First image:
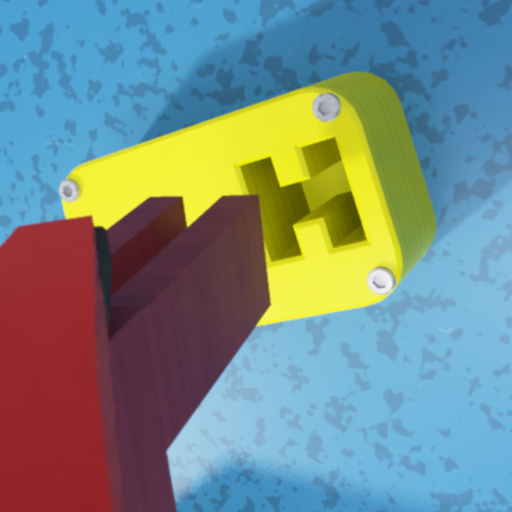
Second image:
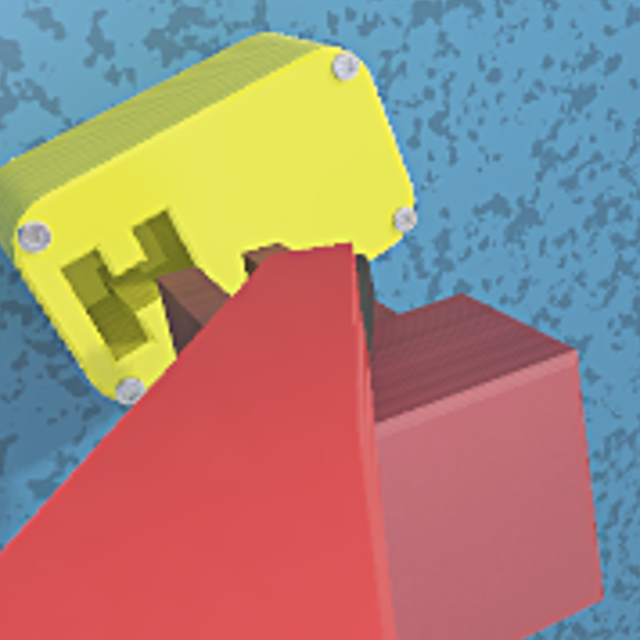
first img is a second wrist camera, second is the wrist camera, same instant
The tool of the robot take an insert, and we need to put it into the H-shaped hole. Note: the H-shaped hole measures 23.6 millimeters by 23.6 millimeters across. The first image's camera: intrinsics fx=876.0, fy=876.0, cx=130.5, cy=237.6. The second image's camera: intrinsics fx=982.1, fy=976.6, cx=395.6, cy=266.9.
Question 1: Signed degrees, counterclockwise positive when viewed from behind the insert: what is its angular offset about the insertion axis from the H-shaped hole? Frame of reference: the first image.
-15

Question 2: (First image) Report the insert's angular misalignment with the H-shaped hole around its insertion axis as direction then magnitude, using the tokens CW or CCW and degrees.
CW 15

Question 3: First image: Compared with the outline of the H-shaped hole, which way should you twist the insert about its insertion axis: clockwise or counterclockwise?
Twist it counterclockwise.

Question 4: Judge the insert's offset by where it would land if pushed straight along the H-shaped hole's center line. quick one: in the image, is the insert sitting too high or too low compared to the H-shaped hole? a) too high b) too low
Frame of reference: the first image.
b

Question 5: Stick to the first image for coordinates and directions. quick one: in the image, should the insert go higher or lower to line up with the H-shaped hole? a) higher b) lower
a

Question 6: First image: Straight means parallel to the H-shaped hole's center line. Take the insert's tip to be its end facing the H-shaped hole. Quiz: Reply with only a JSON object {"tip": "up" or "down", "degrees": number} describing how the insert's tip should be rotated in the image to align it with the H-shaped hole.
{"tip": "down", "degrees": 5}

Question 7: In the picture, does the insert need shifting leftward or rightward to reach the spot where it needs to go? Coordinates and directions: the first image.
It needs shifting rightward.

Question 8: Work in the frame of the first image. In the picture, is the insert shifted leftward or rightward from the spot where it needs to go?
It's shifted leftward.

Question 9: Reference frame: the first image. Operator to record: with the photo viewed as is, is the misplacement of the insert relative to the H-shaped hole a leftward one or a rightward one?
Leftward

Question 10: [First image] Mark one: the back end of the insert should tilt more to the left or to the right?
left
